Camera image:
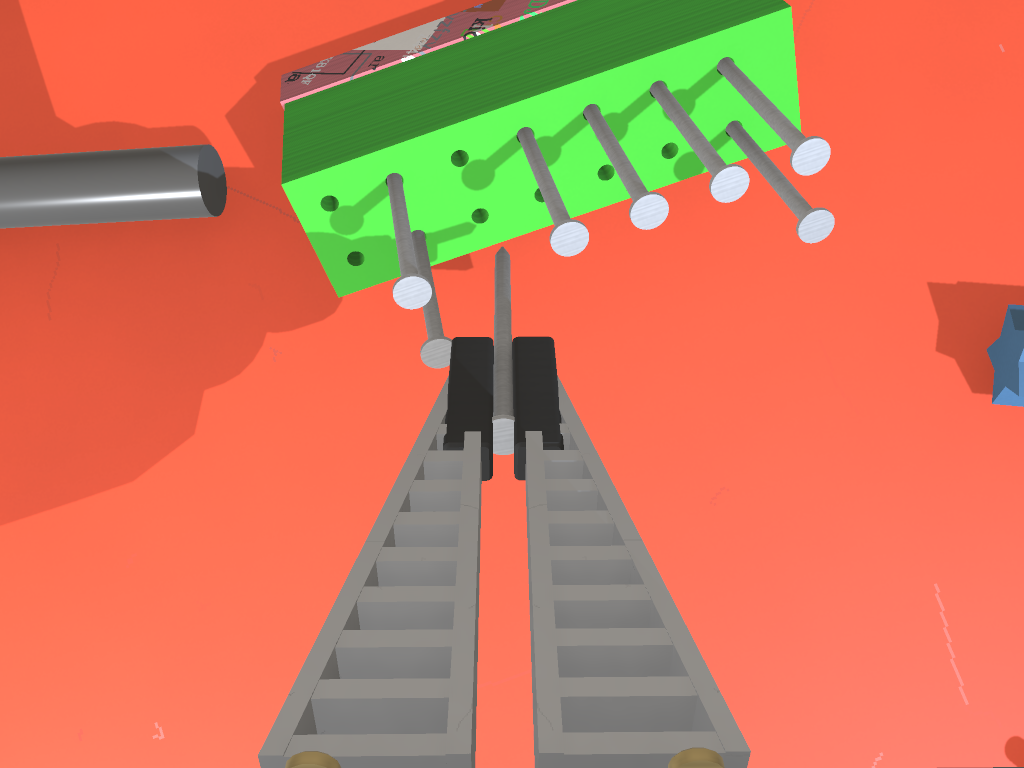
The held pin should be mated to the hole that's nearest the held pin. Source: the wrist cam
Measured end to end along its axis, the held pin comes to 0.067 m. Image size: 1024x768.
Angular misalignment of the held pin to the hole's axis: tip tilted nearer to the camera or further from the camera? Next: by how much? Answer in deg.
further, 8°
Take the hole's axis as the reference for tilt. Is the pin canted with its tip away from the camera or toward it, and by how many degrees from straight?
Tip away from the camera, 8°
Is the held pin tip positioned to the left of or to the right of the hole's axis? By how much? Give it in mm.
right, 3 mm
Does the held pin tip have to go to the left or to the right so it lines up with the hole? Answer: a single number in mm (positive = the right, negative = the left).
-3
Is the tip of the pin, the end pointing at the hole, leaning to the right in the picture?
Yes
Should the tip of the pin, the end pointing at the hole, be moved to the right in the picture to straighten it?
No
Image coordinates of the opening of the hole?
(480, 216)
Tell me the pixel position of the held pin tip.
(502, 247)
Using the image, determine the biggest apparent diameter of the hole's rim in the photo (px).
17 px
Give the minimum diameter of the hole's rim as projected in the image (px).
15 px
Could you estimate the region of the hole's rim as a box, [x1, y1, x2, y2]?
[471, 208, 488, 223]
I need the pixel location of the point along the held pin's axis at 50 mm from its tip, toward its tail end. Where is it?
(503, 376)
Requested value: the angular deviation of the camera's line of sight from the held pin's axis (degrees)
26°
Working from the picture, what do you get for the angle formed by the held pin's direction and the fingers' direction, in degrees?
0°
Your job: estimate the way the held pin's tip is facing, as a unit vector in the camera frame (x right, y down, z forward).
[-0.01, -0.56, 0.83]
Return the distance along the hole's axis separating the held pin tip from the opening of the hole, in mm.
15 mm
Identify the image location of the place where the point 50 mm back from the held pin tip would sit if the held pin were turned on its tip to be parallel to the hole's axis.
(549, 397)
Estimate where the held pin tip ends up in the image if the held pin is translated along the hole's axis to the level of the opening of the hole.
(491, 212)
